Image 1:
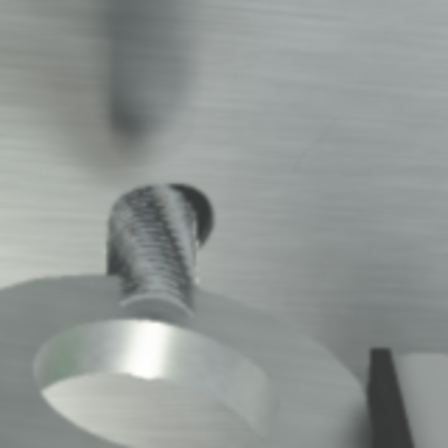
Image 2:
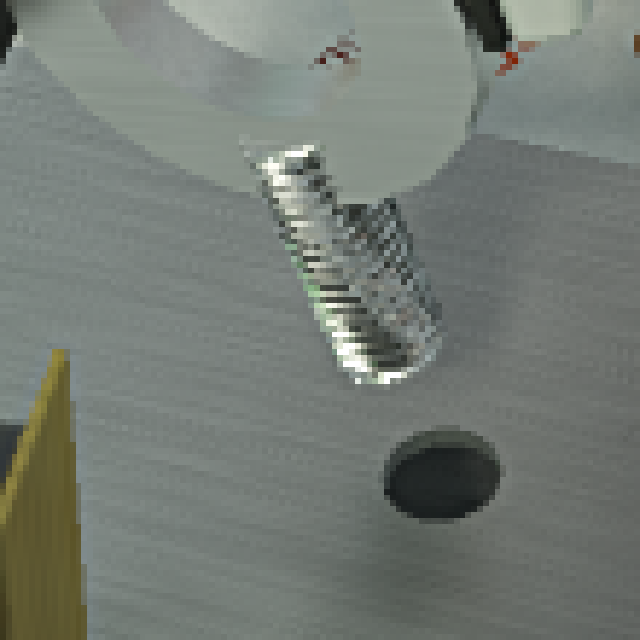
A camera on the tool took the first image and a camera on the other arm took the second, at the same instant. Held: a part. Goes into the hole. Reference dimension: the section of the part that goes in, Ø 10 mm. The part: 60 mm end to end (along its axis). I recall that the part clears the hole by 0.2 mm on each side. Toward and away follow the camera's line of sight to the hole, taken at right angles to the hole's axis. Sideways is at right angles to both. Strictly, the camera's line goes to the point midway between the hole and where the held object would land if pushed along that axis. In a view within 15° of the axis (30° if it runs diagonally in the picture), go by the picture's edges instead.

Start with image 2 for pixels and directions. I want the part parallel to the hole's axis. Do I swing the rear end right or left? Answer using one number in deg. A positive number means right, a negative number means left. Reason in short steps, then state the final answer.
Tip at (392, 343)
30 mm back along its center line: (279, 79)
If it were straight, that would be at (350, 87)
The difference has a component of 69.1 px left
At about 12.94 px/mm, that's 69.1 / 12.94 = 5.3 mm
Its rear end leans asin(5.3 / 30) = 10° that way, so its tip points right
Answer: 10
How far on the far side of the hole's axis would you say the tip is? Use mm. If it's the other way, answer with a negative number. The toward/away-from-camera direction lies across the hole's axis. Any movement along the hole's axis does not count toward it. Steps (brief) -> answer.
Image 2: tip at (392, 343), hole at (442, 474)
Image 1: tip at (151, 221), hole at (172, 222)
Let g be the gap along the axis, d the offset away from image 2's camera, and s the offset to the right in image 2
s ≈ -2.5 mm
In image 2 it looks 11.5 mm out along the axis: 0.64 g + 0.77 d + 0.01 s = 11.5
In image 1 it looks -1.1 mm out along the axis: 0.5 g - 0.87 d + 0.05 s = -1.1
Solving: g = 9.8 mm, d = 6.8 mm
Answer: 6.8
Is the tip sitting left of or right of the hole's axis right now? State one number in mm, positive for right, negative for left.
-2.5
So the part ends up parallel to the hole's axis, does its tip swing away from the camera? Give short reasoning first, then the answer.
Tip at (392, 343)
30 mm back along its center line: (279, 79)
If it were straight, that would be at (350, 87)
The difference has a component of 24.3 px away from the camera
At about 8.93 px/mm, that's 24.3 / 8.93 = 2.7 mm
Its rear end leans asin(2.7 / 30) = 5° that way, so its tip points towards the camera
Answer: yes
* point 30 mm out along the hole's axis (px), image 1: (232, 352)
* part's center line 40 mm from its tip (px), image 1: (151, 411)
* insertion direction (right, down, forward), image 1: [-0.20, -0.55, 0.81]
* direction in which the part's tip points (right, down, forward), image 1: [0.00, -0.54, 0.84]
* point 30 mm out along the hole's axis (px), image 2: (405, 233)
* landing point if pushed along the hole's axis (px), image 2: (404, 419)
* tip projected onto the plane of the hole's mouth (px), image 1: (134, 183)
